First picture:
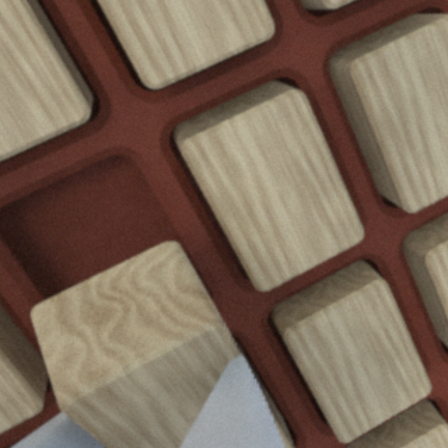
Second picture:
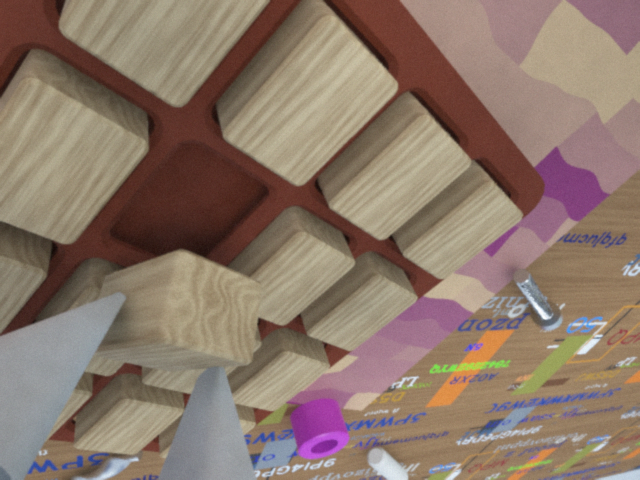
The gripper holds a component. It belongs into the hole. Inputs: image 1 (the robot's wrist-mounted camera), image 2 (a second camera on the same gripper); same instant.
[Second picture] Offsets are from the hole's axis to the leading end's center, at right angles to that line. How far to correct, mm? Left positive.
-3.9 mm
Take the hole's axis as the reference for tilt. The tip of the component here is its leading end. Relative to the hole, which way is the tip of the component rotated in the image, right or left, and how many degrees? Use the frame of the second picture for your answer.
Right, 16 degrees
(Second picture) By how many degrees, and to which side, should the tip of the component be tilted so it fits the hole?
16° to the left
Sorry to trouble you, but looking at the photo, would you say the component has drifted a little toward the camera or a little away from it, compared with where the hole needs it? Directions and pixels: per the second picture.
away
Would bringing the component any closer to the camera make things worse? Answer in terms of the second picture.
No
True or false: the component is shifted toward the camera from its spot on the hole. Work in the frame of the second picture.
False
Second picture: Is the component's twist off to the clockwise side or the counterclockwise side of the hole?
clockwise
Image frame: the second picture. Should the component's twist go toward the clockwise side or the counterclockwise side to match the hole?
counterclockwise
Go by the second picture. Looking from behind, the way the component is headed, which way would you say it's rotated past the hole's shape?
Clockwise.
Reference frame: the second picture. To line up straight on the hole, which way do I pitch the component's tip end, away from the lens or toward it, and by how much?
Away from the lens, 24°
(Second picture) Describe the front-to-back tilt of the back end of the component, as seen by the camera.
Leaning away from the camera
